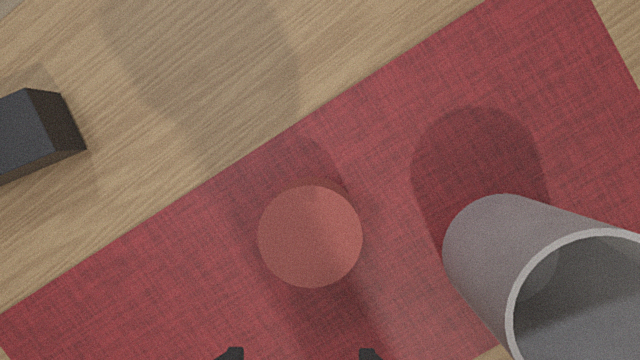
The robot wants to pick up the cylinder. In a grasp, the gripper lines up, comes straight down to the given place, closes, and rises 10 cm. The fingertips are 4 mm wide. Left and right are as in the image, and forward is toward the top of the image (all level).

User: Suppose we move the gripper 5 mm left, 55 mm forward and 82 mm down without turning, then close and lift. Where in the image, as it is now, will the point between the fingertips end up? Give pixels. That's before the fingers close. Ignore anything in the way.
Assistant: (302, 184)

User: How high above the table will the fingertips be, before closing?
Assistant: 48 mm

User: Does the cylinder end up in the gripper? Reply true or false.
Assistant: false
